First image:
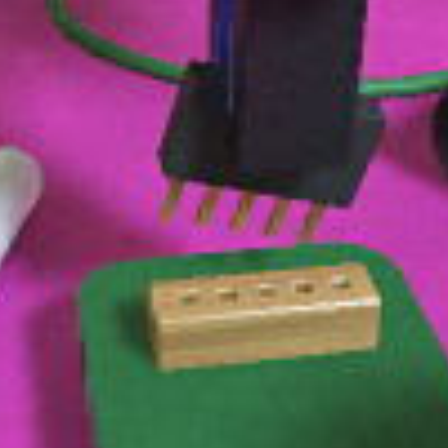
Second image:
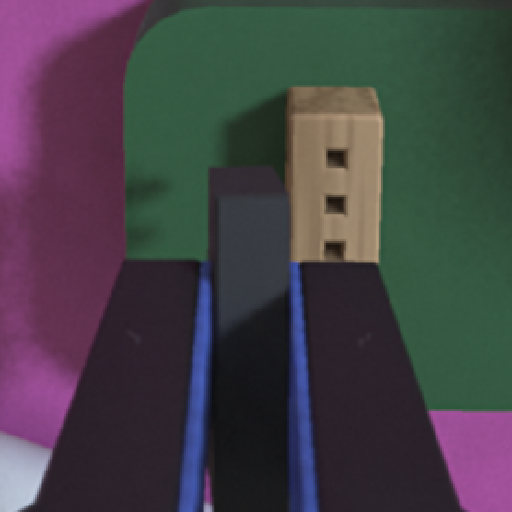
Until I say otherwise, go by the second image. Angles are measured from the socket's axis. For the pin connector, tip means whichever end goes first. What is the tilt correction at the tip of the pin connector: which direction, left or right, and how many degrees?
Right, 5.7°

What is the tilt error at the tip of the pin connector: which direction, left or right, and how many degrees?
Left, 5.7°

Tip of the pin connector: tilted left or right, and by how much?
Left by 5.7°

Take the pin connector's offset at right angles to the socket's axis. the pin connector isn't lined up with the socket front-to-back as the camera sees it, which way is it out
back, away from the camera

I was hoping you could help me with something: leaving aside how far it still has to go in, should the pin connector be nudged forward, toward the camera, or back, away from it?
forward

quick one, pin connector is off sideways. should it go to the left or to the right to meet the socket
to the right

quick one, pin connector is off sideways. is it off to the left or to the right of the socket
to the left

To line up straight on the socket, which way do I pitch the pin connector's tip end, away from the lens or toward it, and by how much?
Toward the lens, 15.8°

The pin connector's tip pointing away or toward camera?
away
